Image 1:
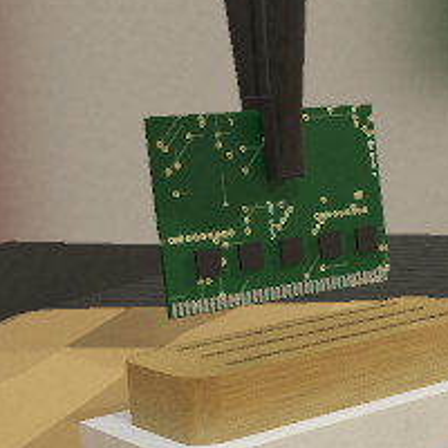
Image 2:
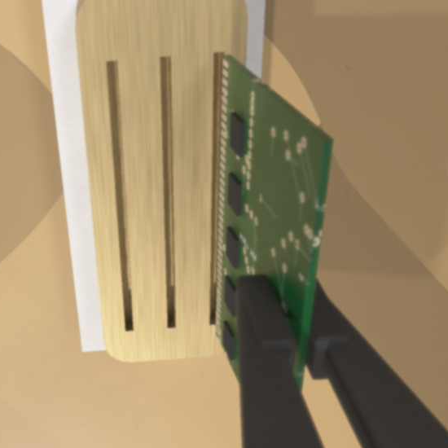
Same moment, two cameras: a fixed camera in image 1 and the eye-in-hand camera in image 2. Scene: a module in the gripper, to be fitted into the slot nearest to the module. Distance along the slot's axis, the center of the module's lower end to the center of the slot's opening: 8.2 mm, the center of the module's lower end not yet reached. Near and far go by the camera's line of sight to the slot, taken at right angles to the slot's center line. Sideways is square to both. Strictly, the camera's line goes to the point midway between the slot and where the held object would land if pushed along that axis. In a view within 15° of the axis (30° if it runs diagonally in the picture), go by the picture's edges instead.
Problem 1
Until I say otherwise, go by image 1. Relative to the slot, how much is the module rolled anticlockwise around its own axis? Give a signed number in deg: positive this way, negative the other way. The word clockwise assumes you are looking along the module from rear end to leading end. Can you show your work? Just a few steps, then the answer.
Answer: Across its leading end, its midline runs from [175, 318] to [384, 280]
Matched to the slot, that would run from [175, 318] to [384, 280]
So it's rolled about 0°
So: 0
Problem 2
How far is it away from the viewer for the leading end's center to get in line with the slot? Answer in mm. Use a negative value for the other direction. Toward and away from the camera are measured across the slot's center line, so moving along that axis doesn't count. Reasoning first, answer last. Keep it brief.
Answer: Image 1: leading end at [286, 298], slot at [294, 324]
Image 2: leading end at [221, 211], slot at [216, 204]
Let g be the gap along the axis, d the offset away from image 1's camera, and s the offset to the right in image 1
s ≈ -1.6 mm
In image 1 it looks 7.8 mm out along the axis: 0.98 g + 0.2 d = 7.8
In image 2 it looks 2.1 mm out along the axis: 0.46 g + 0.73 d + 0.51 s = 2.1
Solving: g = 8.2 mm, d = -1.2 mm
So: 1.2
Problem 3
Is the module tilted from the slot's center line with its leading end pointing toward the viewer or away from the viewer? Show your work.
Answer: If it were straight, the module would be seen about 79° from end-on
It's seen about 85° from end-on
Its rear end leans 85 - 79 = 6° away from the viewer, so its leading end points toward the viewer
So: toward
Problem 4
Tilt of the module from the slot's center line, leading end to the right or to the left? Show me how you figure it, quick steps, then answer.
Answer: Leading end at [286, 298]
30 mm back along its center line: [274, 195]
If it were straight, that would be at [280, 195]
The difference has a component of 5.1 px to the left
At about 3.51 px/mm, that's 5.1 / 3.51 = 1.5 mm
Its rear end leans asin(1.5 / 30) = 3° that way, so its leading end points to the right
So: right
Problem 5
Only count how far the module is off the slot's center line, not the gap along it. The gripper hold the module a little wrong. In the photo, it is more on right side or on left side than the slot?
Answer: Left side
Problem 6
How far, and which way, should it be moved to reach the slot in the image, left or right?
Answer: 1.6 mm right
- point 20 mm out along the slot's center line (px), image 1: [289, 257]
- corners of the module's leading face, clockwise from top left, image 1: [173, 318], [383, 280], [386, 280], [176, 318]
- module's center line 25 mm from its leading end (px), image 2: [253, 260]
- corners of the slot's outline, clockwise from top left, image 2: [213, 55], [224, 54], [218, 322], [209, 323]
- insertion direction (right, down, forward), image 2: [-0.03, -0.54, 0.84]
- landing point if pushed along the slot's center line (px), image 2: [216, 198]
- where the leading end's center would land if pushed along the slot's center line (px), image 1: [288, 326]
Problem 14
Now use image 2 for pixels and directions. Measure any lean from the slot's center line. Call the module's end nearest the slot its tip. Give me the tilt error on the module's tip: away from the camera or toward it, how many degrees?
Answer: Toward the camera, 3°
